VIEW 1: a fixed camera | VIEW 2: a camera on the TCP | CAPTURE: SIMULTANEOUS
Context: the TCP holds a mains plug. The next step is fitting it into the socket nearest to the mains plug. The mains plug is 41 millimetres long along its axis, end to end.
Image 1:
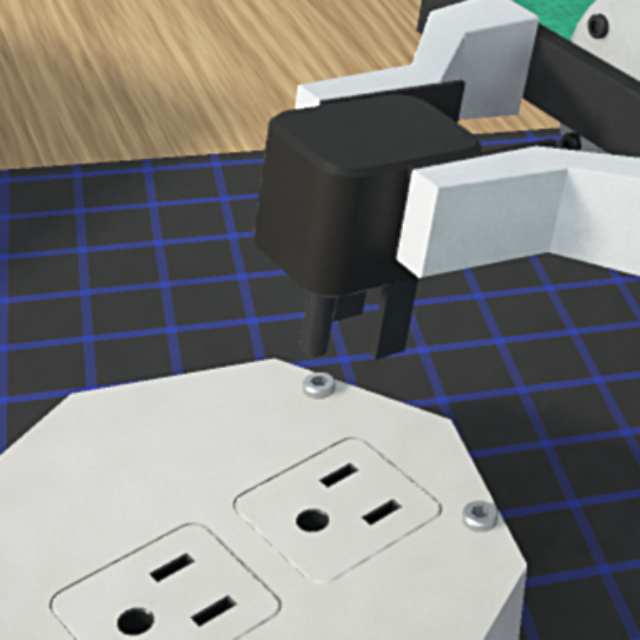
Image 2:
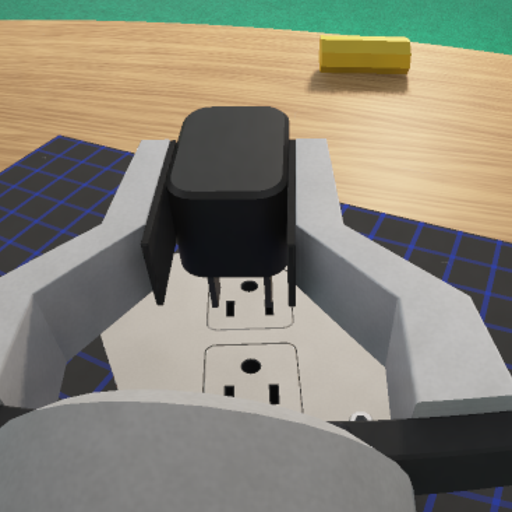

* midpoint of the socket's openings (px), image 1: [338, 505]
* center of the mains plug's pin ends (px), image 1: [341, 342]
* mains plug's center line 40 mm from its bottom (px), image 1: [377, 134]
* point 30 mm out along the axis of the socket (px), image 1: [341, 377]
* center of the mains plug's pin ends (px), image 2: [244, 282]
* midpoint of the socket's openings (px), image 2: [251, 381]
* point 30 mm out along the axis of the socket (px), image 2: [245, 305]
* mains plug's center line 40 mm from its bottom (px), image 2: [231, 148]
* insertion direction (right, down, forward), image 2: [-0.04, 0.85, 0.52]
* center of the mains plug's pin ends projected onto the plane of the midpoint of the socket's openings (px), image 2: [251, 381]
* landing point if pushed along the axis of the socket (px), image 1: [337, 505]
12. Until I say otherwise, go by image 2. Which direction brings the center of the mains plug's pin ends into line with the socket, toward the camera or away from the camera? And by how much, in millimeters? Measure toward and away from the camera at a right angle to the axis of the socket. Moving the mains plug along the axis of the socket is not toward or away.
toward, 0.1 mm
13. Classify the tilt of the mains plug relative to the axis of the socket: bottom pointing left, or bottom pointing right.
right
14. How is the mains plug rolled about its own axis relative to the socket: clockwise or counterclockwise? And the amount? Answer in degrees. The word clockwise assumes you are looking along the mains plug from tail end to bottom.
clockwise, 4.0°
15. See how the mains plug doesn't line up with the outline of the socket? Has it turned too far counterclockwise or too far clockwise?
clockwise
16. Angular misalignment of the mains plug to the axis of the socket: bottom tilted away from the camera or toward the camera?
away
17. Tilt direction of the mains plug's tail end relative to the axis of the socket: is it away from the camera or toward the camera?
toward
